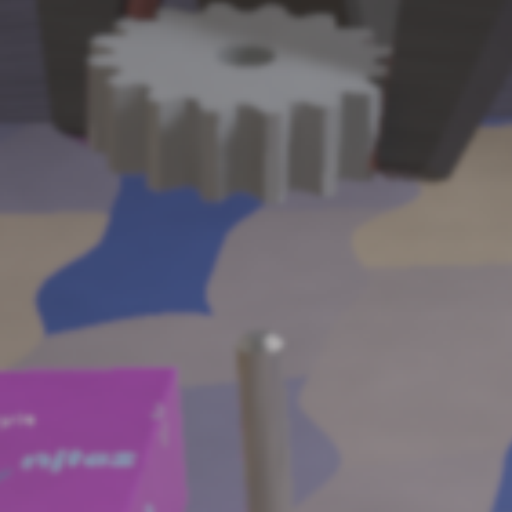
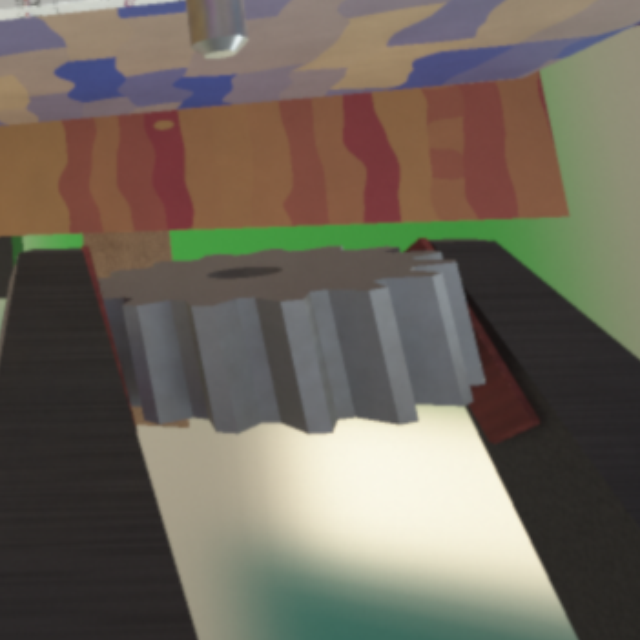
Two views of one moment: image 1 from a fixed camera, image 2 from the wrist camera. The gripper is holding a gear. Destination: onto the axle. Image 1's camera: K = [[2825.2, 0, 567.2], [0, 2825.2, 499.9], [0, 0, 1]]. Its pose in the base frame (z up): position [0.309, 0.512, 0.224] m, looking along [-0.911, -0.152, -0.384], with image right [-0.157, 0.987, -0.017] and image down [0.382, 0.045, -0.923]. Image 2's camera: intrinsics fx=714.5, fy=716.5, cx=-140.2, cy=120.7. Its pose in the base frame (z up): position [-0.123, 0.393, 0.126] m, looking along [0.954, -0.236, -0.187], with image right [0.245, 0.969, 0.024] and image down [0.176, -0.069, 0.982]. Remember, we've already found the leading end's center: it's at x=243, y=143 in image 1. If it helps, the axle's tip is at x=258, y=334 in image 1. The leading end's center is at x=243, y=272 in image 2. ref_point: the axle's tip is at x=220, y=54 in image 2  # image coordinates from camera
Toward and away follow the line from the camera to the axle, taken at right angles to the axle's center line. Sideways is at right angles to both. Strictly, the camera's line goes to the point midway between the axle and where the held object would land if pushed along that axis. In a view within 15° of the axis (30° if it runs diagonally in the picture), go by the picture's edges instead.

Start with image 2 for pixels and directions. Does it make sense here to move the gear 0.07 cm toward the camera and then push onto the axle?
No. Swing the gear's tail end 4.5 degrees left and 6.9 degrees toward the camera, pivoting on its leading end. Then make that move, and guide it straight on.
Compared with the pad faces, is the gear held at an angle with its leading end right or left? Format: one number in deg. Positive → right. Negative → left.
-7.2
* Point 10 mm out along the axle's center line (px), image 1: x=253, y=261
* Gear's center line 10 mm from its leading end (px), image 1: x=244, y=68
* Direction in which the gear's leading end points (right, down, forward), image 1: [-0.07, 0.87, 0.48]
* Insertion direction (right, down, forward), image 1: [0.02, 0.92, 0.38]
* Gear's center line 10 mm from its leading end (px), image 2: x=262, y=360
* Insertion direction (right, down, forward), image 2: [-0.02, -0.98, 0.19]
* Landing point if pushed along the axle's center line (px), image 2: x=217, y=56
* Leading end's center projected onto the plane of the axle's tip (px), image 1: x=255, y=336
